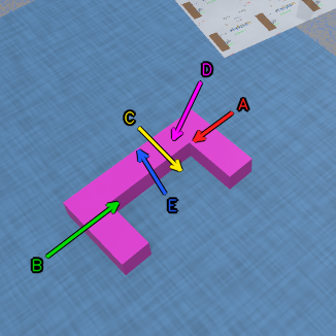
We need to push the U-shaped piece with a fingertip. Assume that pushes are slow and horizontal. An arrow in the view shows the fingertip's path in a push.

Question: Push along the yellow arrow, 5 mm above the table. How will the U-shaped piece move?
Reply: It slides, and turns clockwise by about 25° (seen from above).
